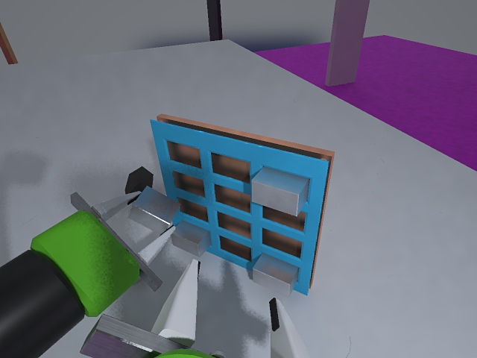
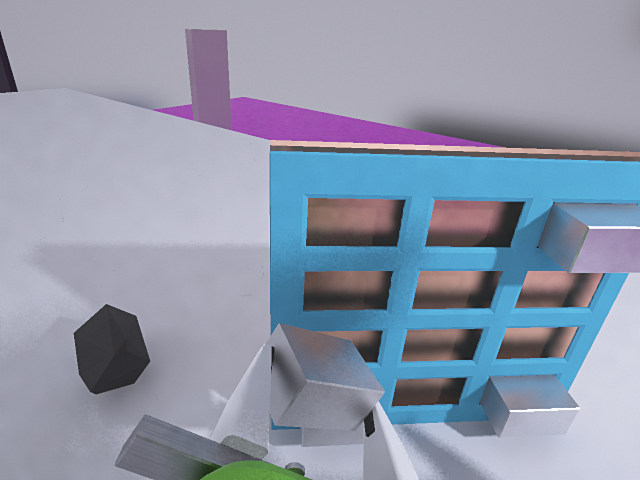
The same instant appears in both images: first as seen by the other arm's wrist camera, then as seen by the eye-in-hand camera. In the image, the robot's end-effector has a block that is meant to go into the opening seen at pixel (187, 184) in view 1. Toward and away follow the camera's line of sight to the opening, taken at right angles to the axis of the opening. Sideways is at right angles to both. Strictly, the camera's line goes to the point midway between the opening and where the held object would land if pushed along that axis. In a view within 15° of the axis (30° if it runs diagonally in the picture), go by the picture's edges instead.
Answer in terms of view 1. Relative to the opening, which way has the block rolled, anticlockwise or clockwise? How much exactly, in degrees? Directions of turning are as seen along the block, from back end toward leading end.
31 degrees clockwise

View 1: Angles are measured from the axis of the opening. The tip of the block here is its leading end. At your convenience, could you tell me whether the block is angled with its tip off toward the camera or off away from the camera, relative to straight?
Away

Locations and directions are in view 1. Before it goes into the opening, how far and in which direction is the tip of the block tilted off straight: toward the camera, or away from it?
12° away from the camera

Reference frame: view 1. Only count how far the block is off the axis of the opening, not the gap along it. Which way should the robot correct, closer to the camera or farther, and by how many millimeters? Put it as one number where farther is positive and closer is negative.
-23.3 mm

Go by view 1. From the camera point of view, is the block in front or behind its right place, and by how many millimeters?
Behind, 23.3 mm

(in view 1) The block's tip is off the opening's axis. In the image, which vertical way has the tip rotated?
Up

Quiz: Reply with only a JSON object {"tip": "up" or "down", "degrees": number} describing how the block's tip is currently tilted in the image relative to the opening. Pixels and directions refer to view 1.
{"tip": "up", "degrees": 13}
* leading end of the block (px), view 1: (161, 200)
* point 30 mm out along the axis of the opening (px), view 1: (167, 202)
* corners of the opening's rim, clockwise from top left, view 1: (170, 170), (202, 180), (204, 198), (174, 188)
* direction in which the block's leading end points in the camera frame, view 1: [0.21, -0.58, 0.79]
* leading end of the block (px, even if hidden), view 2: (303, 350)
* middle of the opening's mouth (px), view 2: (347, 293)
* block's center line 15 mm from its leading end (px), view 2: (318, 378)
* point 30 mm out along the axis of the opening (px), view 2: (359, 342)
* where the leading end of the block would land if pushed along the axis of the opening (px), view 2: (301, 317)
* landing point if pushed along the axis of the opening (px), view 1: (174, 189)
